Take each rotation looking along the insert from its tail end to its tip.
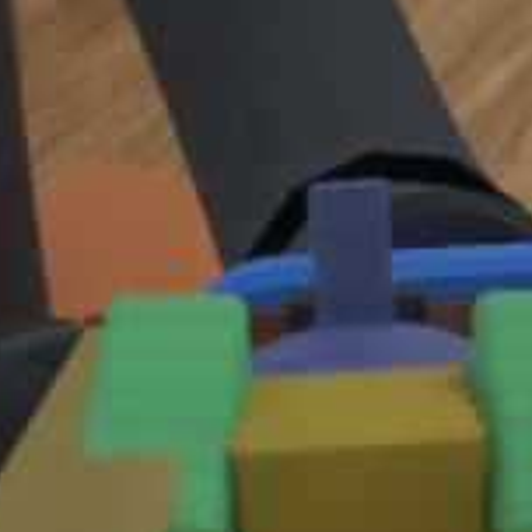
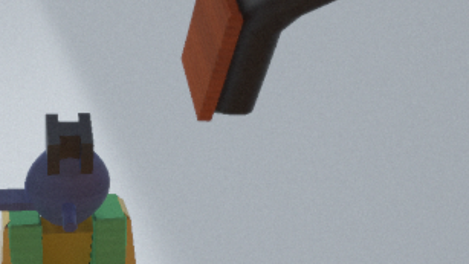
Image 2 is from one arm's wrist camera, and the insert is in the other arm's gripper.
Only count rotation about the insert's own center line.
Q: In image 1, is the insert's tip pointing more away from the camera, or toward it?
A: away

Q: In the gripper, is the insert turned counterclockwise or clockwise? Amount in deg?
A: 3 degrees counterclockwise
